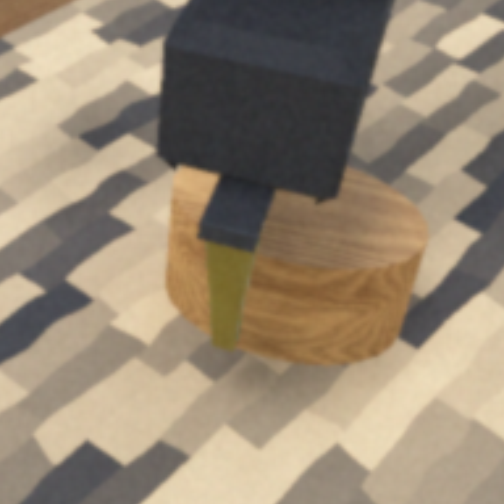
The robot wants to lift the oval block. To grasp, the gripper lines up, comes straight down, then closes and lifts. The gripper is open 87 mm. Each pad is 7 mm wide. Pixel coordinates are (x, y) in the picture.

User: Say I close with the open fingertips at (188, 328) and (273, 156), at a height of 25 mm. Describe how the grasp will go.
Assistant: It's held firmly, and lifts cleanly.
